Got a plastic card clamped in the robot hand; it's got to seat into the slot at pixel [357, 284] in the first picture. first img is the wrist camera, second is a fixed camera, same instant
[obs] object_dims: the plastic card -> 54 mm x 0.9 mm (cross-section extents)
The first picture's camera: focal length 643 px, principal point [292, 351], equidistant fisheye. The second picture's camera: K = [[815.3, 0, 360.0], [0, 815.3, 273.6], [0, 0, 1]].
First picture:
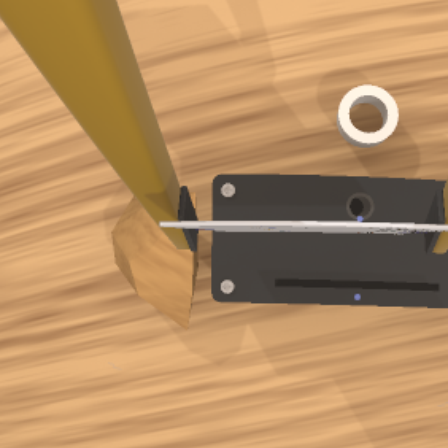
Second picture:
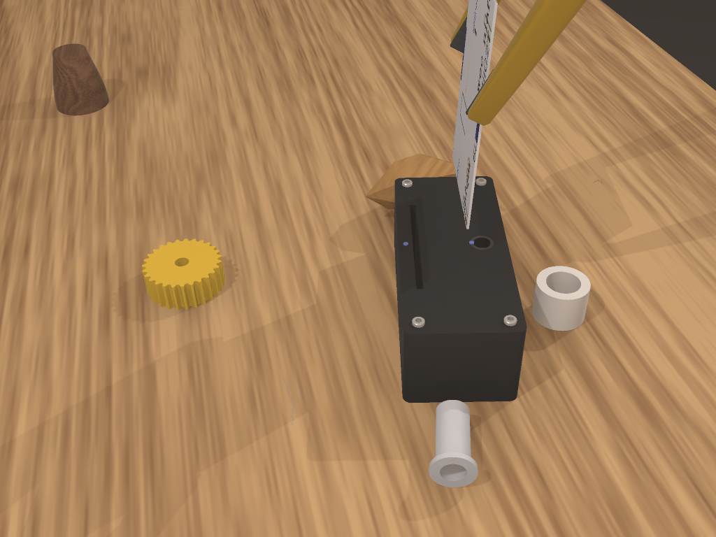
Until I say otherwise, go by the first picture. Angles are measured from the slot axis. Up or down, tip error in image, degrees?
Down 3°
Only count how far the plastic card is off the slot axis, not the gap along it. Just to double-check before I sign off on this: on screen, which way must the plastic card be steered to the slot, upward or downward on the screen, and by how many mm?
Downward, 18.5 mm
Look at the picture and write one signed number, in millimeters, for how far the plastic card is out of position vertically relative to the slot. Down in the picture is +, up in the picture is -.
-18.5 mm
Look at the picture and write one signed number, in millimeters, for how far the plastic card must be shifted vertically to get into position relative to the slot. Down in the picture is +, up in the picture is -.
+18.5 mm
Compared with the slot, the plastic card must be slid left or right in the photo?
Right
